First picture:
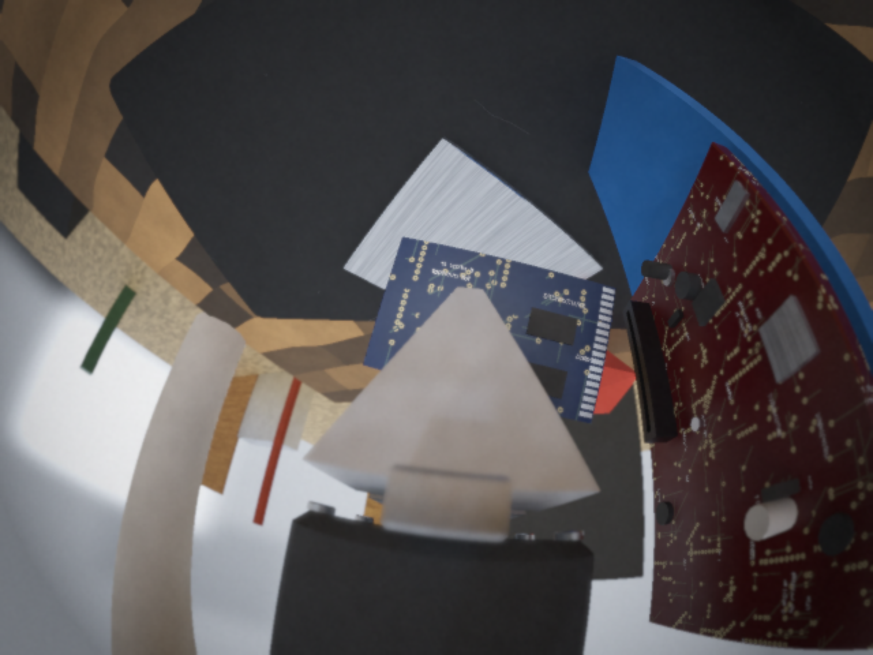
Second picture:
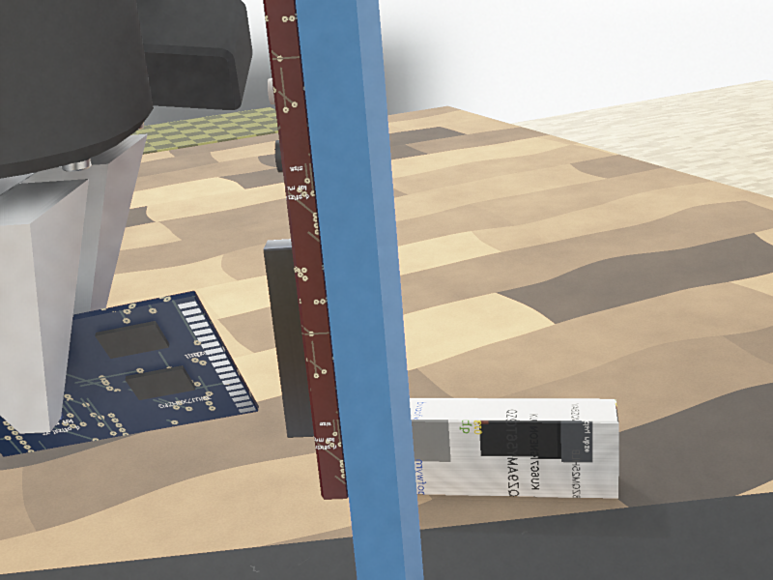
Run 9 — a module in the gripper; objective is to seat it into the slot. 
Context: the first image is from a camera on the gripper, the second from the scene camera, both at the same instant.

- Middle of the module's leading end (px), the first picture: (605, 354)
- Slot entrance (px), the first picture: (639, 366)
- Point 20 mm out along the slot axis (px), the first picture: (573, 361)
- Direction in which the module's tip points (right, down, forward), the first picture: [0.96, 0.24, -0.14]
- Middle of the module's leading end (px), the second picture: (228, 354)
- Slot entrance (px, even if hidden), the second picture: (277, 341)
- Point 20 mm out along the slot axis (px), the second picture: (181, 346)
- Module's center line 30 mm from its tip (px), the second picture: (95, 379)
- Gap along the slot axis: 10.6 mm
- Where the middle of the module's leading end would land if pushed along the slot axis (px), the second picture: (279, 351)
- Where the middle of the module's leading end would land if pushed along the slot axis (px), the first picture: (638, 357)
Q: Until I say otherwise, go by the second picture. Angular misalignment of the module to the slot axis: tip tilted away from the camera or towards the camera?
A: Towards
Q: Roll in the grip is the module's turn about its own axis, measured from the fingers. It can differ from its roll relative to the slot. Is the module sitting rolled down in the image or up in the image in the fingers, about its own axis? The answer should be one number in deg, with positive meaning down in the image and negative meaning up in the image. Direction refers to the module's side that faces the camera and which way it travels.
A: 24.2
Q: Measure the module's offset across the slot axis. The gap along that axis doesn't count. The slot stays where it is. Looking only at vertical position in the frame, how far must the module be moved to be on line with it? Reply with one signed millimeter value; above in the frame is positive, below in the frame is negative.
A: +2.1 mm
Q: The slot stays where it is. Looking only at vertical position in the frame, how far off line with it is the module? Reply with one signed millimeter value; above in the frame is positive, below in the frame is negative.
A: -2.1 mm
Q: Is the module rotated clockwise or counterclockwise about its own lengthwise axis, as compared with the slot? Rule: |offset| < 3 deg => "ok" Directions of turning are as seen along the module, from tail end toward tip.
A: Clockwise
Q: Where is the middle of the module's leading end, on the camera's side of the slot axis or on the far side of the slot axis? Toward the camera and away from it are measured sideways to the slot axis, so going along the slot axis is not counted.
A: Far side
